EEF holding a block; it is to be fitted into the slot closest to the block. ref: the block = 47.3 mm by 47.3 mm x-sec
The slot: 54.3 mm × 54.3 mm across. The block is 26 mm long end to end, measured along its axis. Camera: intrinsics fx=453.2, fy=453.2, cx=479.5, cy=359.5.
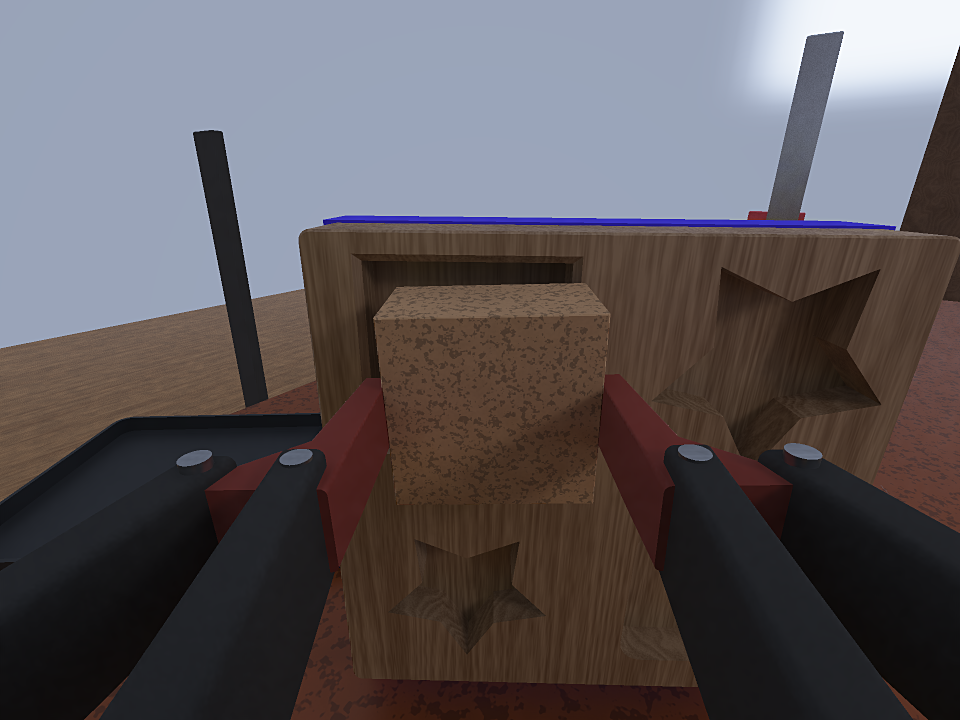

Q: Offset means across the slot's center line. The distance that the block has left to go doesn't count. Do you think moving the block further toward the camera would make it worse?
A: No
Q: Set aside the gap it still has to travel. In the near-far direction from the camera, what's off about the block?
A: It's too far from the camera.
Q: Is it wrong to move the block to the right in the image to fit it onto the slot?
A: Yes
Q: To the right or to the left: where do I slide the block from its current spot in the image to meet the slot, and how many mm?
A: To the left, 7.0 mm
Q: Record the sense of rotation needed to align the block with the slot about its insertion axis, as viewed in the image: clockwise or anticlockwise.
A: clockwise
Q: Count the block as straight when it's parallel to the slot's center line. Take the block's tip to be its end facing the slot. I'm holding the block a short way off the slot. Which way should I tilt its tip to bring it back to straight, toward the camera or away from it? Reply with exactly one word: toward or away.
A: away
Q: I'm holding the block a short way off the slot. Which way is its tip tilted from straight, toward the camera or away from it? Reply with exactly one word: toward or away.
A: toward
